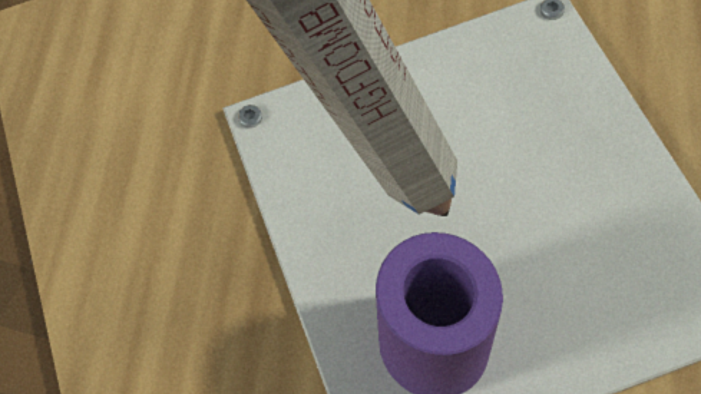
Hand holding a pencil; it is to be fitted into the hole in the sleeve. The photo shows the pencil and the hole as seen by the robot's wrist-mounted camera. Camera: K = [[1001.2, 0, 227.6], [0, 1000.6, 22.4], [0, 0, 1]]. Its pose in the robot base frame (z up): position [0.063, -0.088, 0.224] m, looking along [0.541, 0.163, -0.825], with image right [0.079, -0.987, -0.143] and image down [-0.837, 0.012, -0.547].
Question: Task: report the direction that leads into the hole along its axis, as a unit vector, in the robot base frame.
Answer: [0.00, 0.00, -1.00]
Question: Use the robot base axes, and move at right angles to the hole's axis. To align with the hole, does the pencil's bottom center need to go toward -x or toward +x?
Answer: +x
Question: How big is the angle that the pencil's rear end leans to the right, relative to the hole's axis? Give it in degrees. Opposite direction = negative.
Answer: -15
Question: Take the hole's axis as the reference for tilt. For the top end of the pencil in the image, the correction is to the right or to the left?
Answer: right
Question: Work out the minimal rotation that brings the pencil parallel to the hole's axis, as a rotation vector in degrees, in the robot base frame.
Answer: [15, 1, 0]
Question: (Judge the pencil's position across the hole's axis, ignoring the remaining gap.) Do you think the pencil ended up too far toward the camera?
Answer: Yes
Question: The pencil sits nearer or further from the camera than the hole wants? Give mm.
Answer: Nearer, 2 mm.
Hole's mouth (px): (438, 290)
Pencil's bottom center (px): (444, 213)
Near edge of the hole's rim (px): (435, 325)
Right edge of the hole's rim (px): (474, 296)
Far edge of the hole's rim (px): (441, 257)
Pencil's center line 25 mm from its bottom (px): (399, 141)
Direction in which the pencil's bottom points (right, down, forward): [0.40, 0.51, 0.76]
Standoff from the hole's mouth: 40 mm
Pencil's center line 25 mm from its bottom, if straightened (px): (451, 136)
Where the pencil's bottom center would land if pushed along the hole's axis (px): (437, 299)
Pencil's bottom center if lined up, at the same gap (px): (446, 202)
